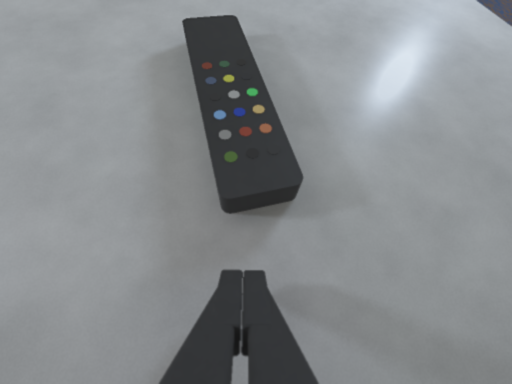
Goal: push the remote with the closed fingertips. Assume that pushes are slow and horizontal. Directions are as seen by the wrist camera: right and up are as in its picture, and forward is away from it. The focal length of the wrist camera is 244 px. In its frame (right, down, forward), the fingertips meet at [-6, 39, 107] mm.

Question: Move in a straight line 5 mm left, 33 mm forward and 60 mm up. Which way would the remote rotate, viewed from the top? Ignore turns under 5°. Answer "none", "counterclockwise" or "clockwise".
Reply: none

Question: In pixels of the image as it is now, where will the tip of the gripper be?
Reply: [237, 155]

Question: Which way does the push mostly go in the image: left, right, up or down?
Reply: up

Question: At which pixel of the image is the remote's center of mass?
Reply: [230, 94]

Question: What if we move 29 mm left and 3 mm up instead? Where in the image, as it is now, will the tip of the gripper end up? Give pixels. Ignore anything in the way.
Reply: [176, 273]
